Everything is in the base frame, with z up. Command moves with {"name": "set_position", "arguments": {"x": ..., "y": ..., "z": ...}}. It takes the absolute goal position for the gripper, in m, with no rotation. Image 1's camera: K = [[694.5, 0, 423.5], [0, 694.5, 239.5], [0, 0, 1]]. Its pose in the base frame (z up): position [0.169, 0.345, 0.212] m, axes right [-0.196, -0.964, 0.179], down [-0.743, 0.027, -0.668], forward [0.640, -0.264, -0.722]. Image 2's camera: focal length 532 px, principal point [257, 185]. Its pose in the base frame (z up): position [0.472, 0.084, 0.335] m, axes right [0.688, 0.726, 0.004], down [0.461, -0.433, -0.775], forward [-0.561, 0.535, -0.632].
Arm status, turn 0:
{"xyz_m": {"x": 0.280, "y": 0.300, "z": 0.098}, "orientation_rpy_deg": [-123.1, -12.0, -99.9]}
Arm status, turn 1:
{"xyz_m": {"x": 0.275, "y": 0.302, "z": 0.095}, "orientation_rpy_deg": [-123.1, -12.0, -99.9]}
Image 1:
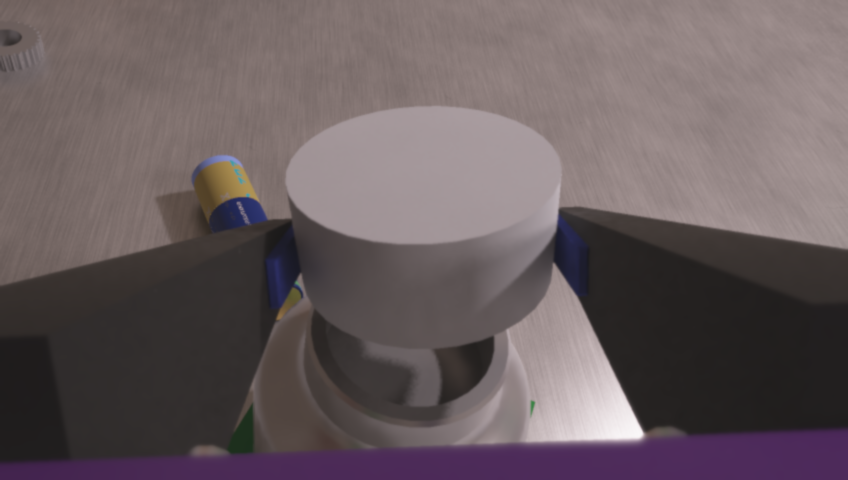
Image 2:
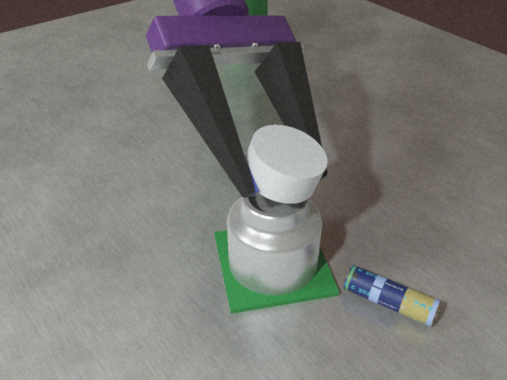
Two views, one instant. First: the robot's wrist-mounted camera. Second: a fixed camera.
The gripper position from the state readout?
{"x": 0.275, "y": 0.302, "z": 0.095}
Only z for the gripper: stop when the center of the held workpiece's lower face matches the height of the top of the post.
{"name": "set_position", "arguments": {"x": 0.275, "y": 0.302, "z": 0.074}}
